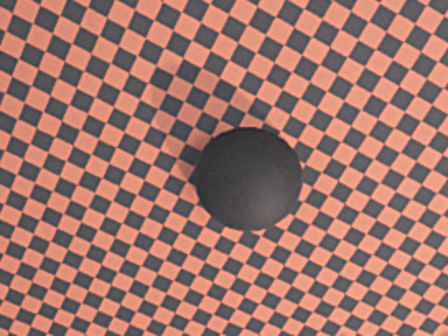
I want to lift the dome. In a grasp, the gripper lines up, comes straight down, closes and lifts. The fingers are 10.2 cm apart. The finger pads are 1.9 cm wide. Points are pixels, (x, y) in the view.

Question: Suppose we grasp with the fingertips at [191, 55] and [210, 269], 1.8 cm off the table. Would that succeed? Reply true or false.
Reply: false
